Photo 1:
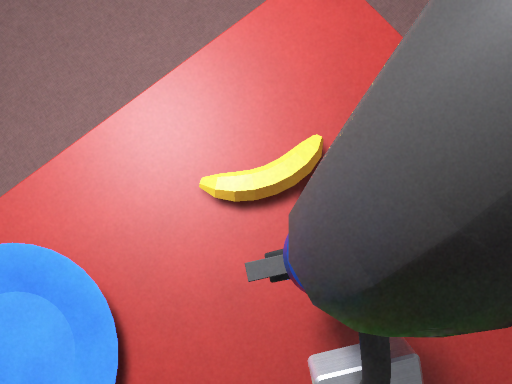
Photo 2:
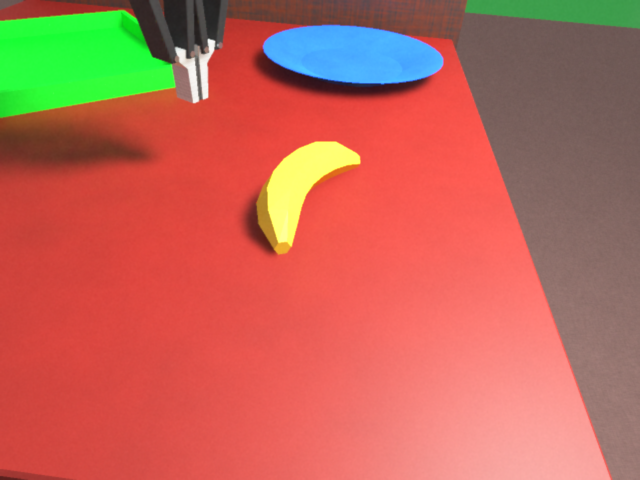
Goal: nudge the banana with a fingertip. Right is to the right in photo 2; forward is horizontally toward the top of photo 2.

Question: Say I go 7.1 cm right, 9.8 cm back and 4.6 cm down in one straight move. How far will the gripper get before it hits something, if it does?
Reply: About 9.8 cm
